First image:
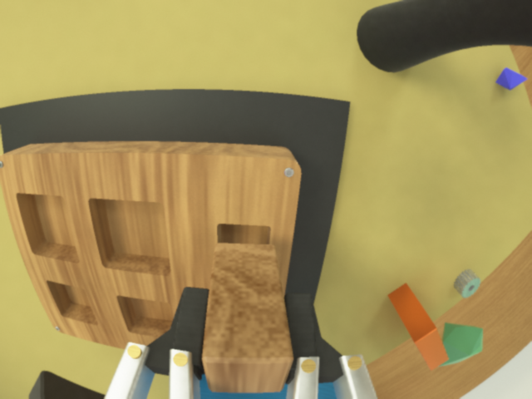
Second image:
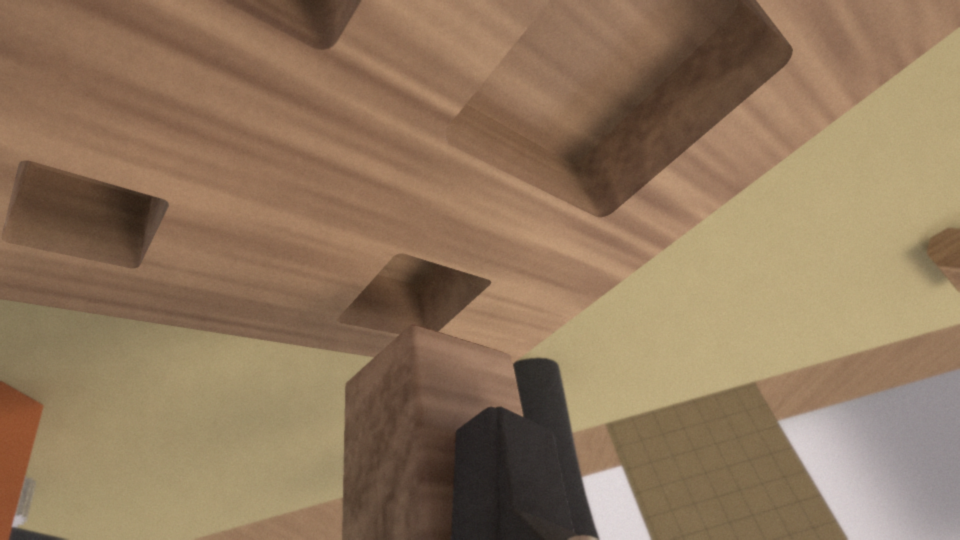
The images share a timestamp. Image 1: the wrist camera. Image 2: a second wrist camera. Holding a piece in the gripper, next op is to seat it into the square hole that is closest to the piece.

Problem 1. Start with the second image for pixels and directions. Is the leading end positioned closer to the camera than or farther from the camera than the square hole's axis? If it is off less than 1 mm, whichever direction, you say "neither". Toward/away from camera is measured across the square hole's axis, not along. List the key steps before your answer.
The second image: leading end at (428, 365), square hole at (415, 301)
The first image: leading end at (244, 264), square hole at (243, 247)
Let g be the gap along the axis, d the offset away from the second image's camera, and s the offset to the right in the second image
s ≈ -0.1 mm
In the second image it looks 13.3 mm out along the axis: 0.83 g + 0.56 d = 13.3
In the first image it looks 7.4 mm out along the axis: 0.53 g - 0.56 d - 0.63 s = 7.4
Solving: g = 15.2 mm, d = 1.3 mm
Answer: Farther
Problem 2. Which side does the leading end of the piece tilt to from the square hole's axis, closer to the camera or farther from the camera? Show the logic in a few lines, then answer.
If it were straight, the piece would be seen about 63° from end-on
It's seen about 61° from end-on
Its back end leans 63 - 61 = 2° closer to the camera, so its leading end points farther from the camera
Answer: Farther
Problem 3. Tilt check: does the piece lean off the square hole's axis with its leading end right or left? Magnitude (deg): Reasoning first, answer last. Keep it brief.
Leading end at (428, 365)
30 mm back along its center line: (441, 522)
If it were straight, that would be at (459, 520)
The difference has a component of 17.9 px left
At about 5.97 px/mm, that's 17.9 / 5.97 = 3.0 mm
Its back end leans asin(3.0 / 30) = 6° that way, so its leading end points right
Answer: 6 deg right
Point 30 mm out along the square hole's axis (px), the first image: (240, 288)
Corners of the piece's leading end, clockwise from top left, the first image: (218, 243), (272, 245), (267, 283), (219, 281)
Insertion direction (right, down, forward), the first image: [-0.04, -0.37, 0.93]
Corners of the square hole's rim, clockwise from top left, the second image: (397, 251), (494, 281), (429, 340), (334, 321)
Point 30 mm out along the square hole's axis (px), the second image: (442, 432)
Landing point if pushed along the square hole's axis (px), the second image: (415, 304)
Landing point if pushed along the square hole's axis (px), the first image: (245, 246)
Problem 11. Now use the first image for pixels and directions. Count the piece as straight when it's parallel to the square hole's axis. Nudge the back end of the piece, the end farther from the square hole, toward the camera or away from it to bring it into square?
Toward the camera
